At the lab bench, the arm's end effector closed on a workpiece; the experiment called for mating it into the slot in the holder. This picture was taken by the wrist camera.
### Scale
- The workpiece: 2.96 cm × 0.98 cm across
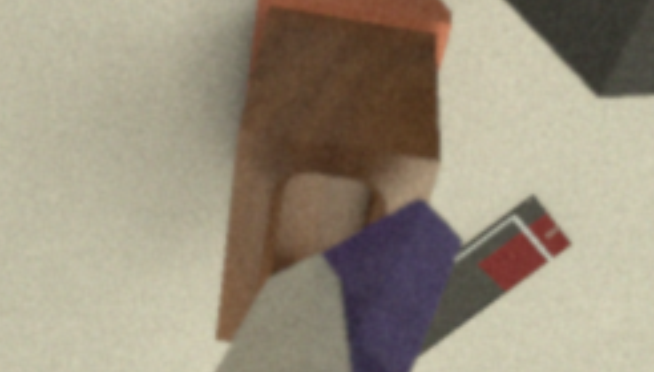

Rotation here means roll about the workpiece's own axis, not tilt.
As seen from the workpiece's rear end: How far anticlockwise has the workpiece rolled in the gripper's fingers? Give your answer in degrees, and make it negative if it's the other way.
13
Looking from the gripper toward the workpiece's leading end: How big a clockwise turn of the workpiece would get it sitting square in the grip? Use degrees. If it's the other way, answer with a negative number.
13
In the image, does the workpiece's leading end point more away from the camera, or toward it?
Away
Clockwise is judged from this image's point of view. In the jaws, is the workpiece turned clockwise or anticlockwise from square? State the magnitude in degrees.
13 deg anticlockwise
